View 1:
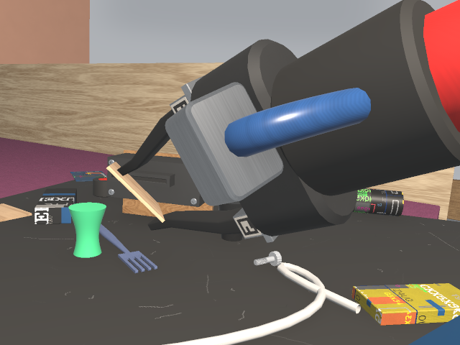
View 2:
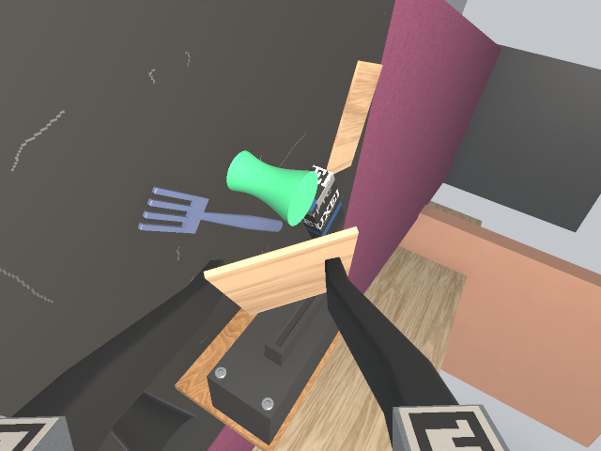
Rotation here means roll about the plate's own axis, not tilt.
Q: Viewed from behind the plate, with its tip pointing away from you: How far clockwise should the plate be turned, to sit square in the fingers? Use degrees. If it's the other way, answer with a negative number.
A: +14.6
